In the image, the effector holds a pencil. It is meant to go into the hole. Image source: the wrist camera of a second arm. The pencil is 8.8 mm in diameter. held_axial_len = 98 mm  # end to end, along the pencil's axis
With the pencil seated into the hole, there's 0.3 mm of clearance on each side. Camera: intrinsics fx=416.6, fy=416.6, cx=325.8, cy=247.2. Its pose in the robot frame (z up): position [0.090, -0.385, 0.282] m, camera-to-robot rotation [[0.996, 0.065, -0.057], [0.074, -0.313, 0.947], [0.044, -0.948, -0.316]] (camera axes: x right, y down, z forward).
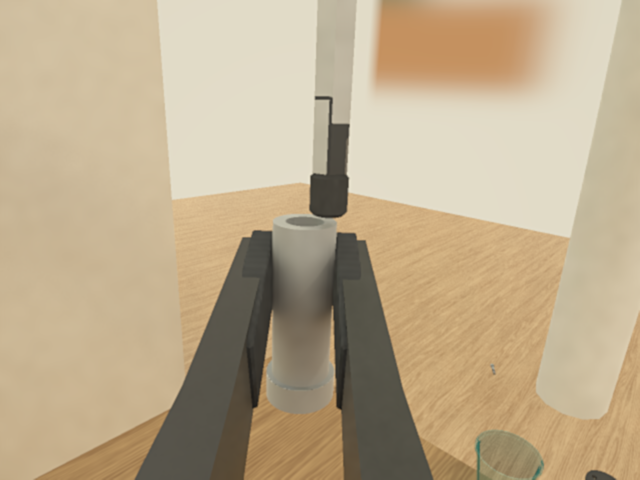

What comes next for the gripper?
Move the pencil 5.4 mm to the left and 3.0 mm further from the camera. Then push it straight in.

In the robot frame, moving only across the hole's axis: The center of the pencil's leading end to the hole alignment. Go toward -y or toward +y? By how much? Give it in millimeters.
+y, 2.5 mm

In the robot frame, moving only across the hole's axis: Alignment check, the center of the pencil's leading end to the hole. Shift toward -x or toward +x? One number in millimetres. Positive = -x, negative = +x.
+5.6

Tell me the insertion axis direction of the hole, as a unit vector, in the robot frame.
[0.00, -0.01, -1.00]

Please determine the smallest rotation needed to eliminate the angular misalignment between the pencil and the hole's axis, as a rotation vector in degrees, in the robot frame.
[0, 0, 0]

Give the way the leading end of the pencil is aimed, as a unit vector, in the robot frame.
[0.00, -0.01, -1.00]
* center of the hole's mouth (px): [305, 221]
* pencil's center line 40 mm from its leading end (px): [336, 21]
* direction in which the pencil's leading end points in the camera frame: [-0.04, 0.95, 0.31]
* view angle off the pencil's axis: 77 degrees
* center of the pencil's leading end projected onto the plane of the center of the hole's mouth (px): [327, 225]
